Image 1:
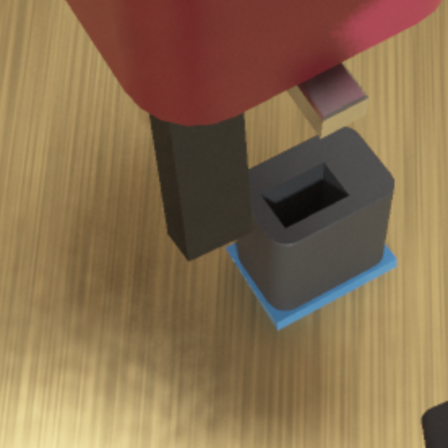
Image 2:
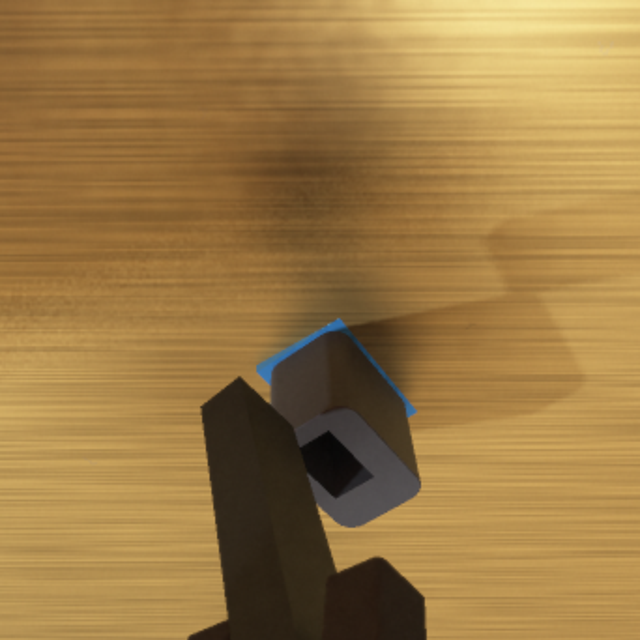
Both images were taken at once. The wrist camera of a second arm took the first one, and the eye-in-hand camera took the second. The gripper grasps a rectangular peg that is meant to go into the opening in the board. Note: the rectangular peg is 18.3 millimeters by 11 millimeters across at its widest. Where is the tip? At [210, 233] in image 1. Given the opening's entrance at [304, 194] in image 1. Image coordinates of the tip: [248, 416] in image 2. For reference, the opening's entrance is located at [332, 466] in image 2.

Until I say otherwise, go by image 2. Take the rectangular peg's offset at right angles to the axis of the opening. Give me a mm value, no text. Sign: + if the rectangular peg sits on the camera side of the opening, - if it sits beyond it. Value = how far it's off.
21.9

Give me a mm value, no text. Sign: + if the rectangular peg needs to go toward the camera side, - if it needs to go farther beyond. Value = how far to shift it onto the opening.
-21.9

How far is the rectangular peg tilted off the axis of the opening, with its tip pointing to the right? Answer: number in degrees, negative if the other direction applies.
-10

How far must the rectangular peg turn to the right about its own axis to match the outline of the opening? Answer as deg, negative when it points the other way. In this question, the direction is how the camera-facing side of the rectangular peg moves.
0

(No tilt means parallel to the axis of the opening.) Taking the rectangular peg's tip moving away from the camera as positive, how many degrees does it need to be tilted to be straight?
-3°

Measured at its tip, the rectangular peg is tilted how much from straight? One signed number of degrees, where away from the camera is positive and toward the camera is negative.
+3°

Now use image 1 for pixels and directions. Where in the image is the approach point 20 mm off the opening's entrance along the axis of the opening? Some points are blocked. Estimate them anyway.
[307, 149]

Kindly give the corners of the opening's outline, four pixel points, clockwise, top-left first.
[260, 194], [324, 162], [349, 195], [285, 228]

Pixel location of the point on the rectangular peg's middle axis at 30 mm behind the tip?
[200, 144]

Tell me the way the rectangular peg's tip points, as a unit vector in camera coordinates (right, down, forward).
[0.06, 0.62, 0.78]

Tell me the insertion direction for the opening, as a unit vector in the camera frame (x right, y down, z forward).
[0.02, 0.47, 0.88]

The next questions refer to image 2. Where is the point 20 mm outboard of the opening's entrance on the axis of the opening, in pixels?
[336, 522]

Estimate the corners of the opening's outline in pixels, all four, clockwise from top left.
[288, 454], [328, 430], [374, 476], [335, 499]

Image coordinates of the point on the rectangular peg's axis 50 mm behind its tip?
[284, 580]

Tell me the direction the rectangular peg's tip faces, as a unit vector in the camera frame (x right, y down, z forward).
[-0.28, -0.59, 0.76]

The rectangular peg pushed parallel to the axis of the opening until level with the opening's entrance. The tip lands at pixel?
[249, 395]

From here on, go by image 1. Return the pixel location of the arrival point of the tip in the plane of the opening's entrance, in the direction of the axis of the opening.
[211, 249]

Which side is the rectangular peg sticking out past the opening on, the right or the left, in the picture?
left

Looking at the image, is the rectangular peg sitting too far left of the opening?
Yes
